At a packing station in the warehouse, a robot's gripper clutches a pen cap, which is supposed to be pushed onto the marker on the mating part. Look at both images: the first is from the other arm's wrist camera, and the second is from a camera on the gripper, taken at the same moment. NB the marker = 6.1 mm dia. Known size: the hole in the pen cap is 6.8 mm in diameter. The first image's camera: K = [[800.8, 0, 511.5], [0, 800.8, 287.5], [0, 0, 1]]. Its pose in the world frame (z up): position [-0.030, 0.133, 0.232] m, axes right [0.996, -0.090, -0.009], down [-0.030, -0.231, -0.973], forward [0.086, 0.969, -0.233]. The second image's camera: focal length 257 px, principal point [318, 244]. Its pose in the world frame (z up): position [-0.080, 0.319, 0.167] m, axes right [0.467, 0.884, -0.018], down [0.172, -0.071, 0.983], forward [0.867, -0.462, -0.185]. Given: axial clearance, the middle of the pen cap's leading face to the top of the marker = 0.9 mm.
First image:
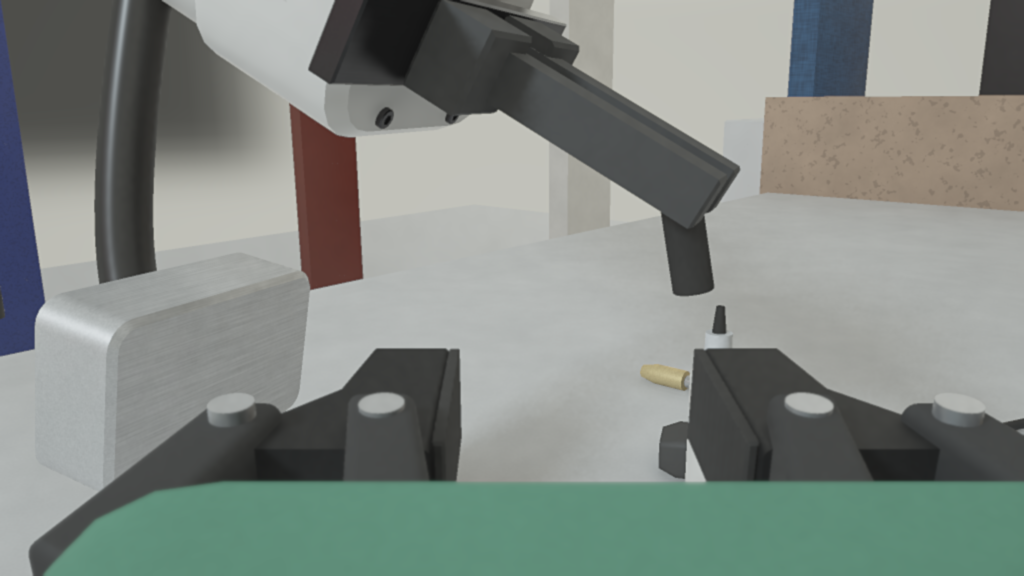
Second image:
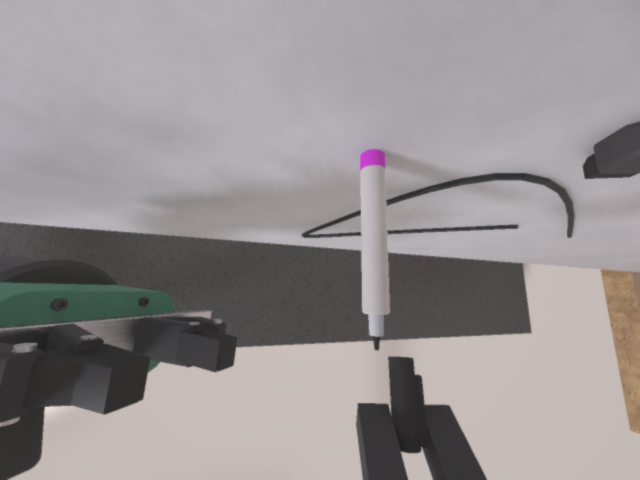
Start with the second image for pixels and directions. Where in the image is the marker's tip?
[376, 350]

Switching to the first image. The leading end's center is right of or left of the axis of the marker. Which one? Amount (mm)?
left, 6 mm

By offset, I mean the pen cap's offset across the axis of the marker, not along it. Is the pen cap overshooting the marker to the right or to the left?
left

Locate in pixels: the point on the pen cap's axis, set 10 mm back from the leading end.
[687, 246]

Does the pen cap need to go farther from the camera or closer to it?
Closer to the camera, by 8 mm.

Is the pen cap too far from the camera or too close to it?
Too far from the camera, by 8 mm.

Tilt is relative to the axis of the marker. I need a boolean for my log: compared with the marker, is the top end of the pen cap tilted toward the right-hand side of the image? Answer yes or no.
no

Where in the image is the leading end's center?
[693, 291]

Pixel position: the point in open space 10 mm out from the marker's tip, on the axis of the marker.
[723, 259]

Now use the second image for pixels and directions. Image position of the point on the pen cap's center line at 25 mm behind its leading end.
[406, 437]

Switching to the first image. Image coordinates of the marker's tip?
[720, 306]

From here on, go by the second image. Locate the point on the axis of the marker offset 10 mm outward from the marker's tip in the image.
[377, 376]

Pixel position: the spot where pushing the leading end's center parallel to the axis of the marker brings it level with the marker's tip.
[400, 354]

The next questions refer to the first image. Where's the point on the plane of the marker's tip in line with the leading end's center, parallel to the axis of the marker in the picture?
[693, 295]

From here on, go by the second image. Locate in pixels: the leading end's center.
[400, 357]

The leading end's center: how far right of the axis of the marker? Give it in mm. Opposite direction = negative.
+9

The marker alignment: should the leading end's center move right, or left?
left

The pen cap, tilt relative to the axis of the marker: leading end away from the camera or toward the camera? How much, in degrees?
away, 10°
